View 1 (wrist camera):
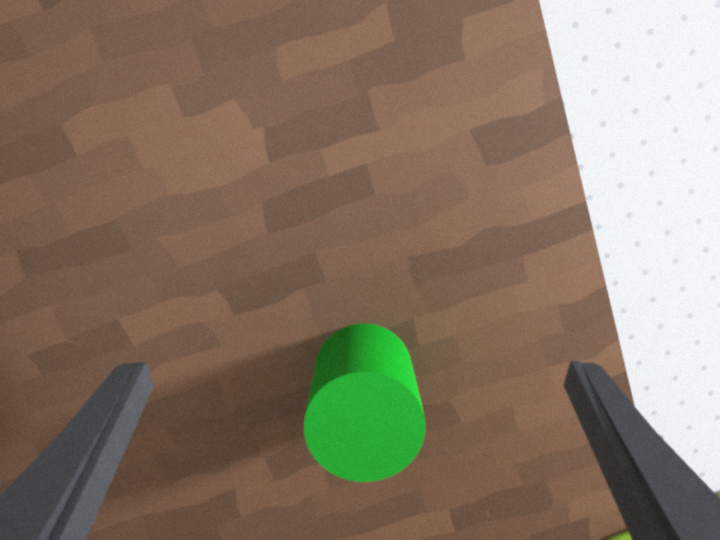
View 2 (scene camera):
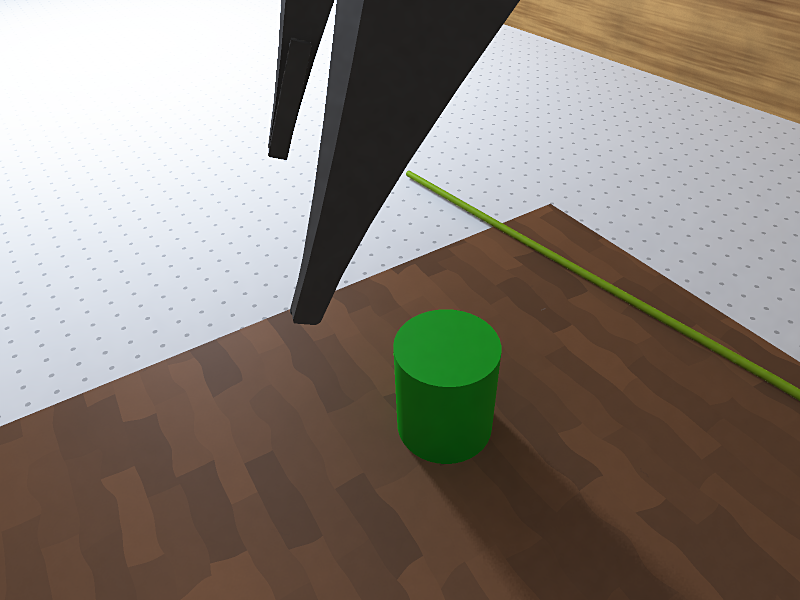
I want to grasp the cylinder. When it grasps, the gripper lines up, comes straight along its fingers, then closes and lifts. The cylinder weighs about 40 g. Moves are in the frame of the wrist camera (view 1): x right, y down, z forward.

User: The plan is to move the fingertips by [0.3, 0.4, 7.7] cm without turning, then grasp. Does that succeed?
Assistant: No
